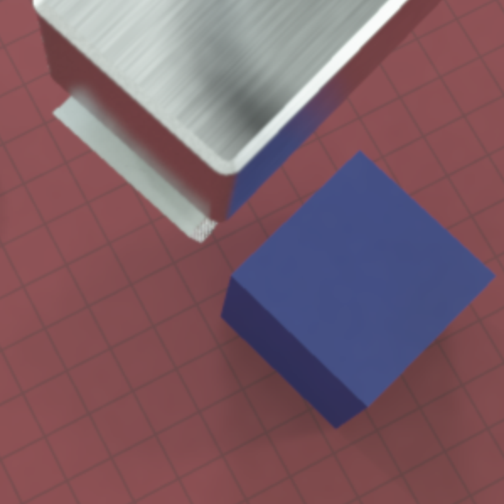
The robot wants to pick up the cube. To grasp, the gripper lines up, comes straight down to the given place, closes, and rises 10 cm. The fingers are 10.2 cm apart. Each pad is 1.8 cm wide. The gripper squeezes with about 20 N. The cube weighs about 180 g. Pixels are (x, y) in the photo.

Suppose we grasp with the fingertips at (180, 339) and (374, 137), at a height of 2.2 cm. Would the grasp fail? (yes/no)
no
